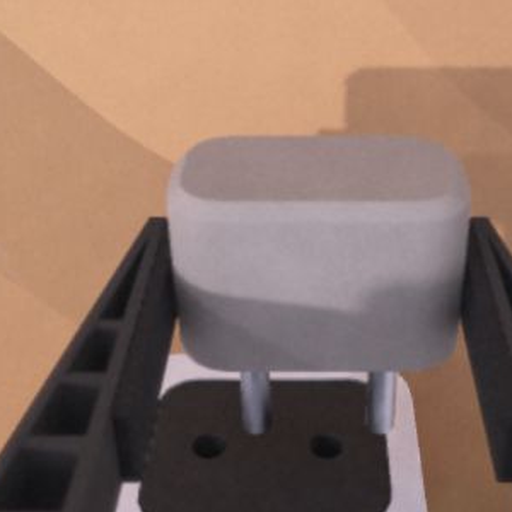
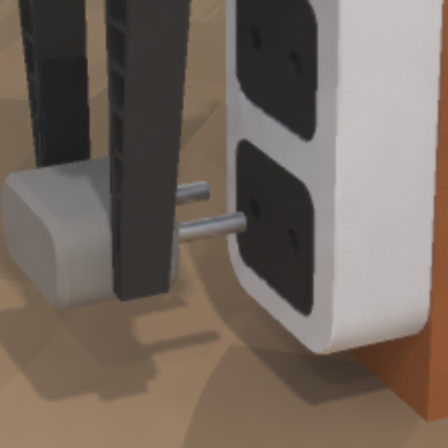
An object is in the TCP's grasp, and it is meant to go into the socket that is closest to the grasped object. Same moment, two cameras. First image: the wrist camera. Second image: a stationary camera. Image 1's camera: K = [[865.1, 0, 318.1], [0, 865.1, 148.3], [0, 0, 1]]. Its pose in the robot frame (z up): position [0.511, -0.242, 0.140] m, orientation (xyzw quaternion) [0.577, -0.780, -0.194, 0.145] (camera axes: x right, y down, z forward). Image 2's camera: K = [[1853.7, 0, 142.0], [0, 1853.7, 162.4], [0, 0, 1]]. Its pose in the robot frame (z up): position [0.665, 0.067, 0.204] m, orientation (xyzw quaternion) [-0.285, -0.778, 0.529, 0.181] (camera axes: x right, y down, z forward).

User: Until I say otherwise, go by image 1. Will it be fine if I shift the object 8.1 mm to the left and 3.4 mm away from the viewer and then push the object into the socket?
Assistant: Yes. It's already straight, so go ahead.
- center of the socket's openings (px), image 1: (268, 445)
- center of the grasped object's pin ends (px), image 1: (318, 425)
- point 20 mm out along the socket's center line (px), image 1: (264, 349)
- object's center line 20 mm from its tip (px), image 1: (318, 323)
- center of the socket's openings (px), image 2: (273, 226)
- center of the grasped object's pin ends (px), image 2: (225, 205)
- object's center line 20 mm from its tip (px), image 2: (141, 220)
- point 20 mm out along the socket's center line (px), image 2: (189, 242)
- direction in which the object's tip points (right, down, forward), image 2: [0.92, -0.16, 0.35]
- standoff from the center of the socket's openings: 7.5 mm
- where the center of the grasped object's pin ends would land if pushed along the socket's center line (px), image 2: (256, 199)
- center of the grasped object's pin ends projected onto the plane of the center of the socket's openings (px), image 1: (318, 460)
